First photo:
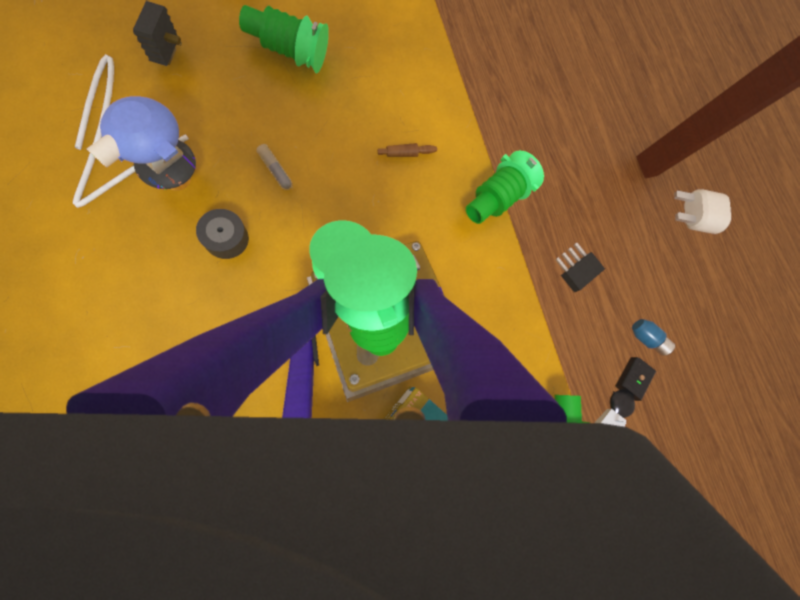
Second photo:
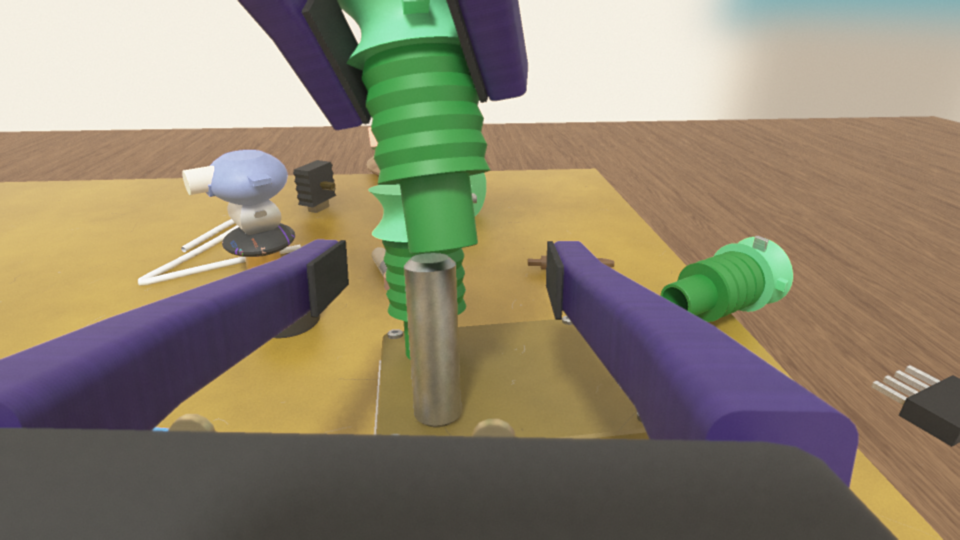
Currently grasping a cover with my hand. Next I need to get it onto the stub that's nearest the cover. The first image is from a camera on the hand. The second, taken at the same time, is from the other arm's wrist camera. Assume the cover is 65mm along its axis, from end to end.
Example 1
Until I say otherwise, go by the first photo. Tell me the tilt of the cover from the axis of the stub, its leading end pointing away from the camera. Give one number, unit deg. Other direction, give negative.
-7

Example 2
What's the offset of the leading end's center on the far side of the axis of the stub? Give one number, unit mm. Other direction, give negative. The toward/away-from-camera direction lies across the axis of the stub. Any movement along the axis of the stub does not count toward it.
-4.2

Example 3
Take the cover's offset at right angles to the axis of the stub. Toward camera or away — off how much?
4.2 mm toward the camera.
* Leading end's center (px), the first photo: (381, 339)
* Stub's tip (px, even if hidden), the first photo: (370, 332)
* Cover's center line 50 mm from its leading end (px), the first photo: (373, 290)
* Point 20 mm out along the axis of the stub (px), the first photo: (372, 321)
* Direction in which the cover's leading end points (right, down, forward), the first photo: [0.03, 0.51, 0.86]
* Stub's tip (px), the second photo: (429, 258)
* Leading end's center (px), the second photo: (443, 248)
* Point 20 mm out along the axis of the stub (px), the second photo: (425, 187)
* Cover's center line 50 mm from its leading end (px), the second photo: (418, 57)
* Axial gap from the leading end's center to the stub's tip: 4.3 mm
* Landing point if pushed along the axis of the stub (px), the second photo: (444, 263)
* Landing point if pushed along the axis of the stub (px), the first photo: (381, 342)
